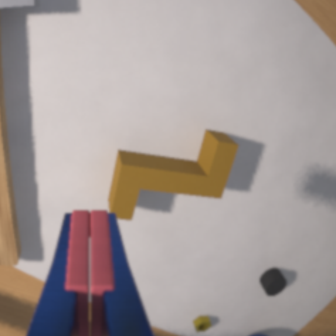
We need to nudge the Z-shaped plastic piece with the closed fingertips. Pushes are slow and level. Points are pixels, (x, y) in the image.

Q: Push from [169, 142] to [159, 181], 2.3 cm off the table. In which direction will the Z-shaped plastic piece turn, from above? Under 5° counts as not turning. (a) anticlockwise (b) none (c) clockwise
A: a
